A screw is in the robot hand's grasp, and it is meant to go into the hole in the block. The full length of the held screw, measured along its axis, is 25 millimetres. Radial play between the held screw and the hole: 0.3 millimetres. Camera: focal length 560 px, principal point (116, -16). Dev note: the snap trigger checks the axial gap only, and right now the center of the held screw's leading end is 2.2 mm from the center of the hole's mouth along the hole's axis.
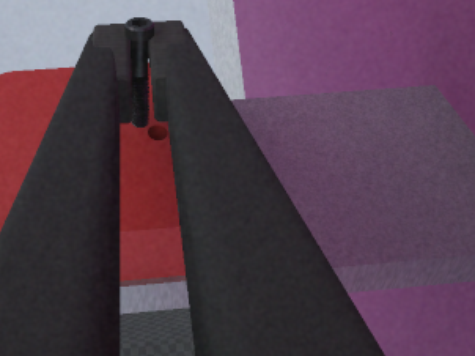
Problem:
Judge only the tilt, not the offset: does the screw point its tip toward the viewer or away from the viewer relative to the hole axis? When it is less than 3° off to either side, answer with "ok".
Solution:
toward
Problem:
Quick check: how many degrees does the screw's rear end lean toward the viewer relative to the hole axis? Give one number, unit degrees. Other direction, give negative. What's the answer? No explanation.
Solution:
-11
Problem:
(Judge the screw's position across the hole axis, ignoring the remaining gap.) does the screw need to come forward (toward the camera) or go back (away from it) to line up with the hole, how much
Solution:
forward, 0.7 mm
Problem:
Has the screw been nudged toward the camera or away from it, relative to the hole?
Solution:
Away from it
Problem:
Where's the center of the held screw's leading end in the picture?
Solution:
(140, 123)
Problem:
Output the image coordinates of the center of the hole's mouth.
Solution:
(157, 132)
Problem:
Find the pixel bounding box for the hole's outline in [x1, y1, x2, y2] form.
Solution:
[147, 125, 167, 140]
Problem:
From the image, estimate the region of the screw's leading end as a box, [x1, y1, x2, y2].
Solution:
[131, 117, 149, 128]
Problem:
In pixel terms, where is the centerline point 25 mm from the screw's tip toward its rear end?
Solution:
(139, 23)
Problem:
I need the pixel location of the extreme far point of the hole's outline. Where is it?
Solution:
(157, 125)
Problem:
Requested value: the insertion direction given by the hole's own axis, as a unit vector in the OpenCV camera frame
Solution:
[0.02, 0.83, 0.56]
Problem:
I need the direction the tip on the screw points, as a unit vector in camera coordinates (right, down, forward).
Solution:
[0.02, 0.92, 0.38]
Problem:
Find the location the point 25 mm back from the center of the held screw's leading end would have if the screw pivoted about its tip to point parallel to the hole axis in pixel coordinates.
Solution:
(140, 36)
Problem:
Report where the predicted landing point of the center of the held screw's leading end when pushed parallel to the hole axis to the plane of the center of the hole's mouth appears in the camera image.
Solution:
(140, 129)
